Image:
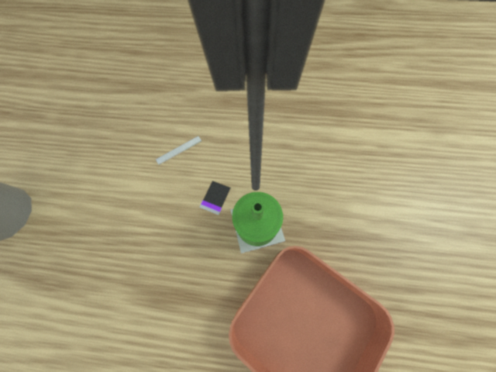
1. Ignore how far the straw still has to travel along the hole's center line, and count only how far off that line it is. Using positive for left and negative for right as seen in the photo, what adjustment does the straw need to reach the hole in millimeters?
-1.8 mm

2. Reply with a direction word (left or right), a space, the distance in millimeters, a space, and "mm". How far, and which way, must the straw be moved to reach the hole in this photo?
right 1.8 mm

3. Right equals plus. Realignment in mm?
1.8 mm

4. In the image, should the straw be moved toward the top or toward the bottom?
Bottom

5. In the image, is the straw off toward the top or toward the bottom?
Top
